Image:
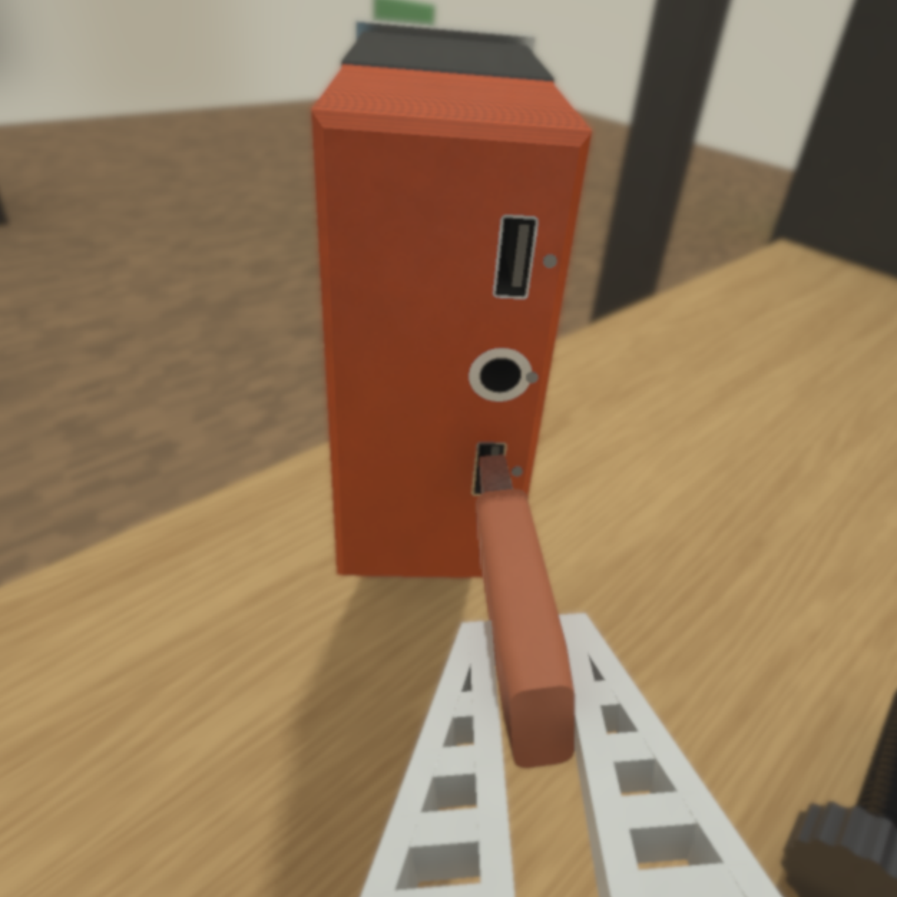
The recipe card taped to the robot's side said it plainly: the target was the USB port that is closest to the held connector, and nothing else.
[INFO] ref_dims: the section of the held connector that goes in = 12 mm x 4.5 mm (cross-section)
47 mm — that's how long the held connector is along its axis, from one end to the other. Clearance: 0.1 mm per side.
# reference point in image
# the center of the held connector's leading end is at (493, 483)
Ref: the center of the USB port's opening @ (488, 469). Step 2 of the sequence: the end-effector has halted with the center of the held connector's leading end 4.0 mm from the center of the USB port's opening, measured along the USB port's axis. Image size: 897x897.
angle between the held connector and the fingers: 5.7°
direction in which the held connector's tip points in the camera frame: [-0.10, -0.49, 0.87]
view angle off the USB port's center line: 41.4°
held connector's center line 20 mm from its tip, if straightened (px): (503, 573)
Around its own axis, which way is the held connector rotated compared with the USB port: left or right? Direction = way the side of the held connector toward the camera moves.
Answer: left
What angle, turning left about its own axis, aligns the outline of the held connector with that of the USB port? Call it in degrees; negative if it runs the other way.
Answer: -8.0
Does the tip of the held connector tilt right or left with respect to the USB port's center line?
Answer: left
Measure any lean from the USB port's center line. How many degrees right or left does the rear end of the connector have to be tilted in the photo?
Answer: 3.3° left.
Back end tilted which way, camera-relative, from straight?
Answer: Toward the camera.
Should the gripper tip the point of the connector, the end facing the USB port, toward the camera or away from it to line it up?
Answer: Toward the camera
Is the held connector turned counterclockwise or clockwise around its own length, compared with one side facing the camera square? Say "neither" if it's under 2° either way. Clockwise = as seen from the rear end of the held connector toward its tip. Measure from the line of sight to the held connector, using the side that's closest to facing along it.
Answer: clockwise
